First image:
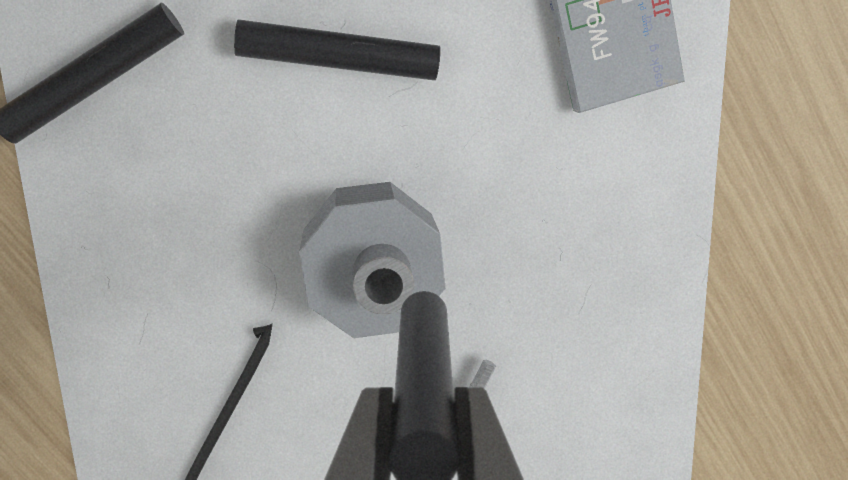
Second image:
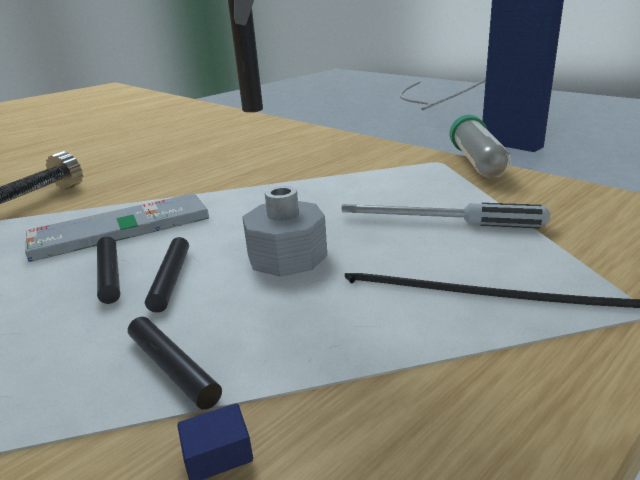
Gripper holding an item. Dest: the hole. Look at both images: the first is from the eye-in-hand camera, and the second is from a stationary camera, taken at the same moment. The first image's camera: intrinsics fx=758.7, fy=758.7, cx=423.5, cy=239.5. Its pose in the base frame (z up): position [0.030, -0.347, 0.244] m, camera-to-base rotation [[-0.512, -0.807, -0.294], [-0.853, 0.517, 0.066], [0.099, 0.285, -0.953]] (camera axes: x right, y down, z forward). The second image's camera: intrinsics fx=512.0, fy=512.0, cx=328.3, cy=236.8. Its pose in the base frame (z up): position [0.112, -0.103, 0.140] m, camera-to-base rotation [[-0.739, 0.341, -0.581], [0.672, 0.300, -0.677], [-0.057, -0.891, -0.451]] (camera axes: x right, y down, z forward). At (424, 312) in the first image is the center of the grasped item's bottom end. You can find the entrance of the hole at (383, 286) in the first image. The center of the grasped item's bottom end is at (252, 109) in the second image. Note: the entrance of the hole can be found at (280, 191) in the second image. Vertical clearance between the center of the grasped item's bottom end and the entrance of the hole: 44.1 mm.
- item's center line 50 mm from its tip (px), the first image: (424, 425)
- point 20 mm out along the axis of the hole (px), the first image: (387, 312)
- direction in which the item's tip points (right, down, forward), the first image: [0.00, -0.28, 0.96]
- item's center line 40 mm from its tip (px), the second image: (242, 26)
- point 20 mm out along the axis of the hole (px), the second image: (277, 156)
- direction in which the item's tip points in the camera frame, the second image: [0.04, 0.84, 0.54]
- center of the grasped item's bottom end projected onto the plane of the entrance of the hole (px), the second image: (262, 189)
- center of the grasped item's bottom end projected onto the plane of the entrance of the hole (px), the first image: (408, 254)

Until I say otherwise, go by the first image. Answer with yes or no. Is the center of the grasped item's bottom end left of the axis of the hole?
no

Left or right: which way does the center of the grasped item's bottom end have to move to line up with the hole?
left

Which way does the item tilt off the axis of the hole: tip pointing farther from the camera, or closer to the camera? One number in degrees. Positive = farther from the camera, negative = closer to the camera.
1

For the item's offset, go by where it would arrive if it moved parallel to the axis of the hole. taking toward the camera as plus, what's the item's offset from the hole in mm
+7.9 mm

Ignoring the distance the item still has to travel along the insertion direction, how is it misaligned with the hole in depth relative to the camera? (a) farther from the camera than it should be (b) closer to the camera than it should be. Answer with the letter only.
b
